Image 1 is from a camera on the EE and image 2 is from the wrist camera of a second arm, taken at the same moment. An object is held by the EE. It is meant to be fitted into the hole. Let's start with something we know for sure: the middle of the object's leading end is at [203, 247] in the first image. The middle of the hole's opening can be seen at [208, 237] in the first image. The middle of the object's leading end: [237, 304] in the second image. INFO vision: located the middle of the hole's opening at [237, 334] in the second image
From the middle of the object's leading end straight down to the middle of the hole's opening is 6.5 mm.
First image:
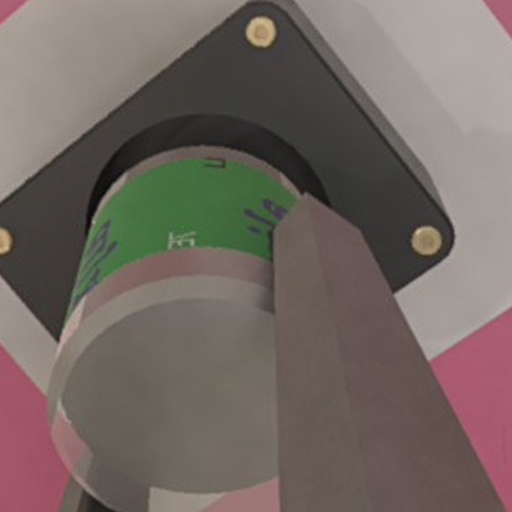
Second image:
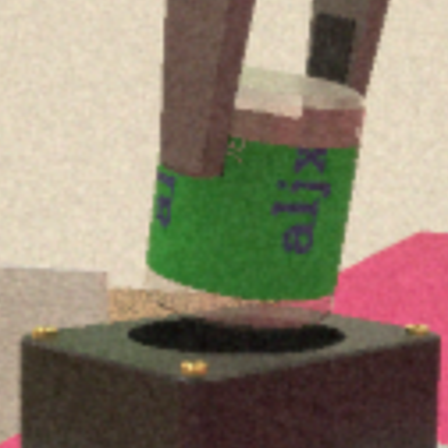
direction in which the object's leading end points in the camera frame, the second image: [-0.16, 0.95, 0.28]
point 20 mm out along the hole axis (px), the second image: [238, 241]
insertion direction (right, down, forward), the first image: [0.12, -0.21, 0.97]
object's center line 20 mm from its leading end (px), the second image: [250, 214]
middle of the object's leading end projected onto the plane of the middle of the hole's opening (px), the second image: [236, 333]
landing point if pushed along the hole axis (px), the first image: [207, 236]
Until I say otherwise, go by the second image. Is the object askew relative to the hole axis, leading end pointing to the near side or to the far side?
far side
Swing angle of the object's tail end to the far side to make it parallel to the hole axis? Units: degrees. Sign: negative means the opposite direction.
8
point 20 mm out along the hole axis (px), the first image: [193, 276]
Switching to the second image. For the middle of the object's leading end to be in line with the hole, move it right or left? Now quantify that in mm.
0.1 mm right
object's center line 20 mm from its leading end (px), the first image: [202, 306]
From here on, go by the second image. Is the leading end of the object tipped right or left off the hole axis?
left
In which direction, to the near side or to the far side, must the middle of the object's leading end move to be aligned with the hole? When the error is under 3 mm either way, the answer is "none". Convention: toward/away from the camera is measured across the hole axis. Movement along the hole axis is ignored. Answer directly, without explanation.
none
